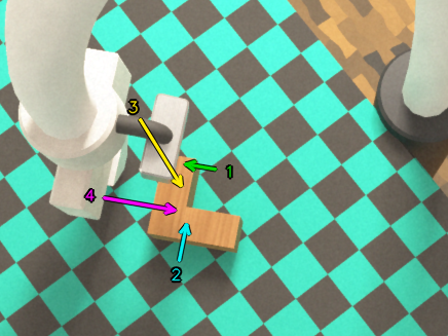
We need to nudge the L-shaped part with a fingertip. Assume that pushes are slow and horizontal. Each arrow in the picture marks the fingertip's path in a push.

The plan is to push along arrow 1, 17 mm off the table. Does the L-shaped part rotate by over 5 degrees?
Yes
